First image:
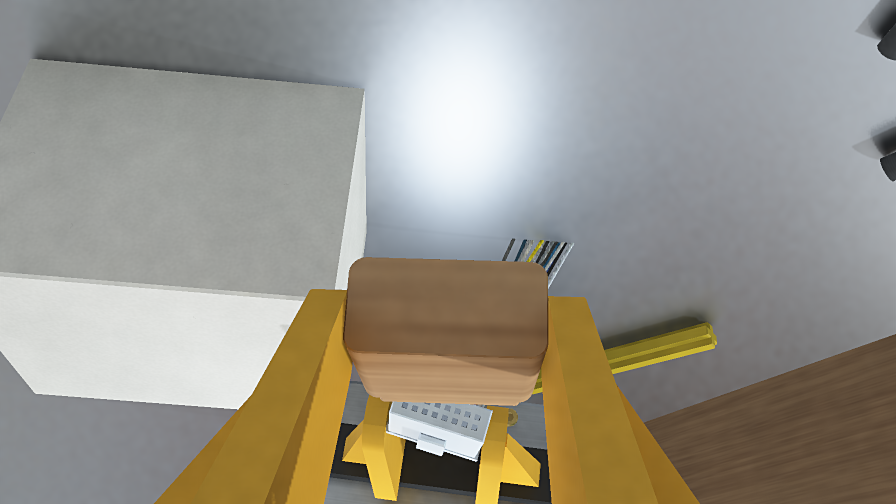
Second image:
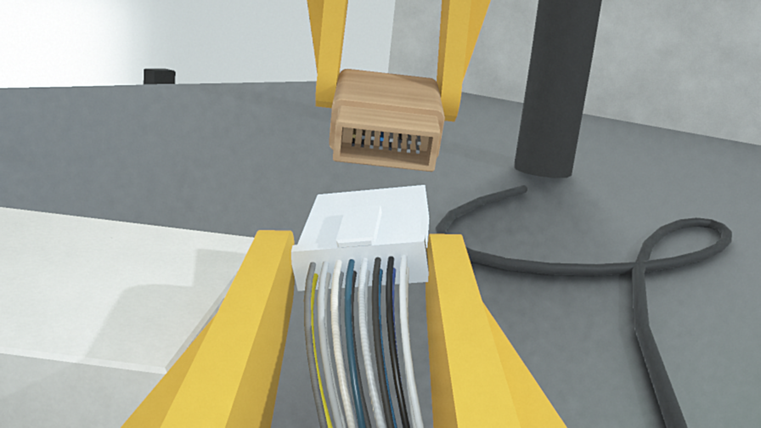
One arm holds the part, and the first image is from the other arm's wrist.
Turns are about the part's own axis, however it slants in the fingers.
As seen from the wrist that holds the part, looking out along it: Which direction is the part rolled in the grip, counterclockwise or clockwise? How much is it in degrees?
Counterclockwise, 9.4°
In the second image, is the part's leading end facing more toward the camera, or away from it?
Away
